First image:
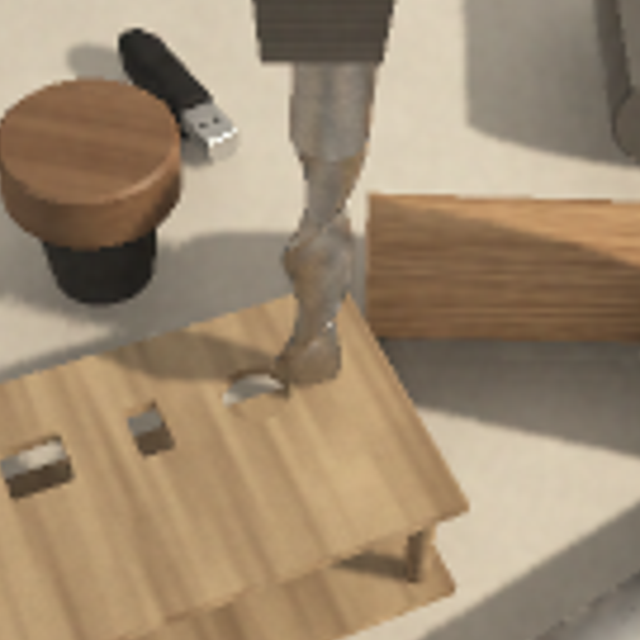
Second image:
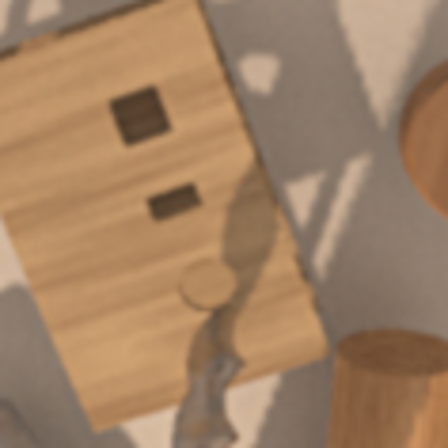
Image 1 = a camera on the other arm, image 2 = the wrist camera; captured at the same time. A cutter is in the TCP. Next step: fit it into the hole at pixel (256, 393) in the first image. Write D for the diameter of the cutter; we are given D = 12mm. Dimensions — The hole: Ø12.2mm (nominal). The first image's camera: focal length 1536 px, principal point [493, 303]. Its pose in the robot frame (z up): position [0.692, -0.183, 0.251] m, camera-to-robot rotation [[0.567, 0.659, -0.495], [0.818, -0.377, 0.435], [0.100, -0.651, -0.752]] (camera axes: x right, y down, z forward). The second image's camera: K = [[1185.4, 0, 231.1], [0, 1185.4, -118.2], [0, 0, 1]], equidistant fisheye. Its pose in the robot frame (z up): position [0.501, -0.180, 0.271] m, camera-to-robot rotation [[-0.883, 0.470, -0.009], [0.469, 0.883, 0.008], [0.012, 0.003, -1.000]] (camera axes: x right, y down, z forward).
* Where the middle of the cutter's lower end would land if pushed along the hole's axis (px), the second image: [221, 324]
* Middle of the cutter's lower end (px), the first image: [306, 369]
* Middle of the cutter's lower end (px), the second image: [221, 329]
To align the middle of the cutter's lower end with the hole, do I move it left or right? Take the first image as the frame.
Left
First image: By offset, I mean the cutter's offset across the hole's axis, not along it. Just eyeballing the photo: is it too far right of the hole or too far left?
It's too far right.
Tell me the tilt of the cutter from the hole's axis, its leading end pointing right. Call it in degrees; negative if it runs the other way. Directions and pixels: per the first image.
-3
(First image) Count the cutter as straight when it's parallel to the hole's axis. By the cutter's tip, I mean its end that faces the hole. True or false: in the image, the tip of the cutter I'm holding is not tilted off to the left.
False
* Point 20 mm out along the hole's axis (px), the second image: [206, 319]
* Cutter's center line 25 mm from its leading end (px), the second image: [213, 381]
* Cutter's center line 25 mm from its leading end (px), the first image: [314, 283]
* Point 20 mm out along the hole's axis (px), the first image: [254, 321]
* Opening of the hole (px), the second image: [207, 285]
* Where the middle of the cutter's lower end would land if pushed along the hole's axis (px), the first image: [306, 379]
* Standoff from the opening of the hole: 2.8 mm
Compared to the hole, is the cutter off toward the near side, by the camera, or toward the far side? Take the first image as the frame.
Toward the far side, 3.1 mm.
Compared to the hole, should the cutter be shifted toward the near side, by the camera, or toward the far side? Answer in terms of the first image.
Toward the near side, 3.1 mm.
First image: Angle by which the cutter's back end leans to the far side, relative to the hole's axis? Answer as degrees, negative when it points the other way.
-4
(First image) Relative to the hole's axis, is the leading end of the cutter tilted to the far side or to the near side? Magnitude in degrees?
4° to the far side
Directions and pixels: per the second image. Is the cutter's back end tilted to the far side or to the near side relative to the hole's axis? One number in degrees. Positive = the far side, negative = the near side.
3
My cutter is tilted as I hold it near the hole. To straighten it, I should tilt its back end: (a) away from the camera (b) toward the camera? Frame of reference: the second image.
b
